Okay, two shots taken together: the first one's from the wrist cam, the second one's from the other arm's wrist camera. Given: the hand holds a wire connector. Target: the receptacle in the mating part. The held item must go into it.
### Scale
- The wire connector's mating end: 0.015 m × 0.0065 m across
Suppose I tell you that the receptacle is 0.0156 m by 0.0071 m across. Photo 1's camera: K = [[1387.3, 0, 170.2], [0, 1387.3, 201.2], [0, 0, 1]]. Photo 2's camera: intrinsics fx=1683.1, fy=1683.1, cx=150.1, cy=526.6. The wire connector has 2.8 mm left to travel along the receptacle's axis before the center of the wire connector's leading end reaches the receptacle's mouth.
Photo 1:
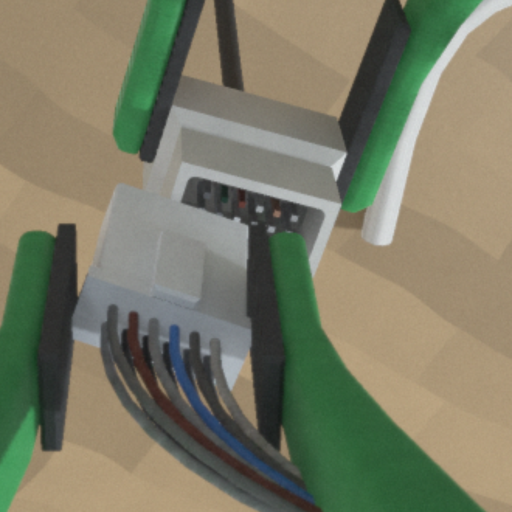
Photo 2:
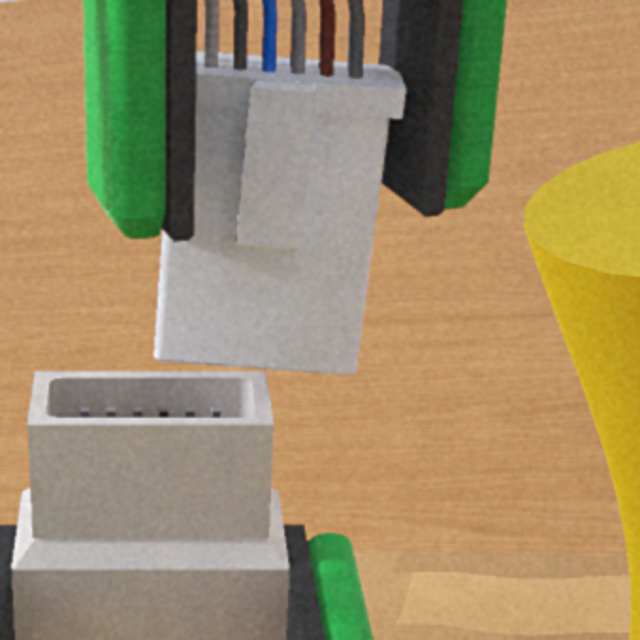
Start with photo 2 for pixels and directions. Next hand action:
Swing the wire connector's back end 4° to the left, pivoting on its leading end. Turn it 3° anticlockwise, as seen from its back end. Shift the wire connector 7.8 mm to the left and 2.0 mm toward the viewer. Then push it straight in.
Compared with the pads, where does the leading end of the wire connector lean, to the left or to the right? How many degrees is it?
4° left
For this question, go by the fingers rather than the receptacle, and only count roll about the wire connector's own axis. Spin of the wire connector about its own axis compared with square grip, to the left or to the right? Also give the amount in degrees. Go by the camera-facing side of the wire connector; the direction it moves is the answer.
19° left
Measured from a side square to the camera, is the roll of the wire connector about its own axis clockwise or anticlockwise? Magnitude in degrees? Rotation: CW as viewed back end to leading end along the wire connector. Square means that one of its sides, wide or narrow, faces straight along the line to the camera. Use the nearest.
3° anticlockwise
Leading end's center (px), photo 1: [175, 228]
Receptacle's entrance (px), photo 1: [248, 221]
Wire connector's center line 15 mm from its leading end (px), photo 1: [165, 299]
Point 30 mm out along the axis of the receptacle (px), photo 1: [266, 372]
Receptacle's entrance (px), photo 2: [150, 397]
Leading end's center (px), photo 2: [254, 353]
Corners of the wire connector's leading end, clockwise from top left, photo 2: [157, 330], [351, 345], [356, 377], [153, 362]
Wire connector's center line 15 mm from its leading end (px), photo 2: [274, 158]
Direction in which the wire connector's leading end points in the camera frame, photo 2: [-0.06, 0.88, 0.47]
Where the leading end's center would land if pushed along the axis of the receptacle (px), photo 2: [253, 387]
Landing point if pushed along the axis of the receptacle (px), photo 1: [174, 216]
